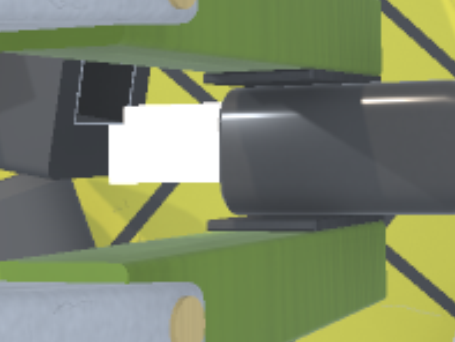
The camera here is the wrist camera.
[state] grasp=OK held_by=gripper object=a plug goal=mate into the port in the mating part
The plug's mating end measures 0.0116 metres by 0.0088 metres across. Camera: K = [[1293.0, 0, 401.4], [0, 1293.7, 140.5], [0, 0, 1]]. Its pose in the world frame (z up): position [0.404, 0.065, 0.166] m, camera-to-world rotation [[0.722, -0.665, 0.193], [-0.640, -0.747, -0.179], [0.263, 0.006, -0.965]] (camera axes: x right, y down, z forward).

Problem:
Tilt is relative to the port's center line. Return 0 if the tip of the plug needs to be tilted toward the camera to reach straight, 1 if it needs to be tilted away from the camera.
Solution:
0

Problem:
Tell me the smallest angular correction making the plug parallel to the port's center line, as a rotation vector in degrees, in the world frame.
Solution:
[7, -1, -9]

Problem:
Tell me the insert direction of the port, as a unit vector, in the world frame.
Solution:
[-0.53, 0.68, -0.51]

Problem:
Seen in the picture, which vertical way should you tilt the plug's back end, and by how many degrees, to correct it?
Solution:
Down, 10°

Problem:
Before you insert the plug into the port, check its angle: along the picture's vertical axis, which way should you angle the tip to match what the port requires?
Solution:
Up
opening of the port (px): (105, 92)
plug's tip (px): (135, 153)
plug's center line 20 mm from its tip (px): (289, 150)
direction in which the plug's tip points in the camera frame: [-0.94, 0.02, 0.35]
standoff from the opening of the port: 5 mm
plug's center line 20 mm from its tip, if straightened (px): (293, 182)
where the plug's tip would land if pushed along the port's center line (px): (95, 146)
